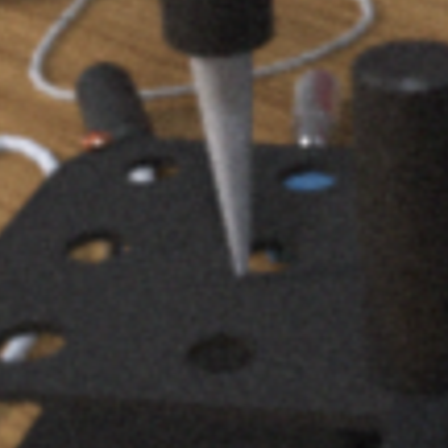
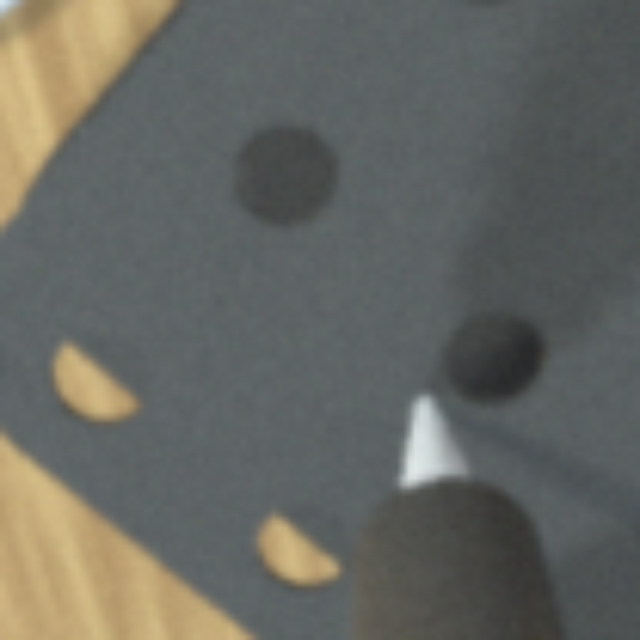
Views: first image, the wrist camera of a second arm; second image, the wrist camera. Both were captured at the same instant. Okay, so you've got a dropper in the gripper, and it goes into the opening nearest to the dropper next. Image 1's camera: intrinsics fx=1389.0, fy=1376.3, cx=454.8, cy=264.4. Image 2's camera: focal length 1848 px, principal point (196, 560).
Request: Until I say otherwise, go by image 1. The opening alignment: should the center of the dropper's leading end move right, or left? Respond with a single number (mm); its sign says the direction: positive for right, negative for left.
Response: 5.4
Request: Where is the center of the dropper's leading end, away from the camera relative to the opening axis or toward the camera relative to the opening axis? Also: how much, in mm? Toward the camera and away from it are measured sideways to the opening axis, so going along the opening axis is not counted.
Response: toward, 8.5 mm
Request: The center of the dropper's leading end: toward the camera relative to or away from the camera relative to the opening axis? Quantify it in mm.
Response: toward, 8.5 mm
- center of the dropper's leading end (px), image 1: (243, 271)
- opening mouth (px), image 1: (270, 254)
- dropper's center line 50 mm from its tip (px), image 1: (218, 20)
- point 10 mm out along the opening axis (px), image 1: (266, 209)
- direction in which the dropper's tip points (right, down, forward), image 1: [0.01, 0.86, 0.50]
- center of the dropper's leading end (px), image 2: (426, 406)
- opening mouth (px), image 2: (495, 360)
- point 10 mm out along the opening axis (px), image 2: (502, 386)
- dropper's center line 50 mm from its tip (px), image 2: (449, 573)
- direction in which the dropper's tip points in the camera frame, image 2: [0.07, -0.41, 0.91]
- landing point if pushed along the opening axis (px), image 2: (425, 401)
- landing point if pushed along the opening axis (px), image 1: (243, 279)
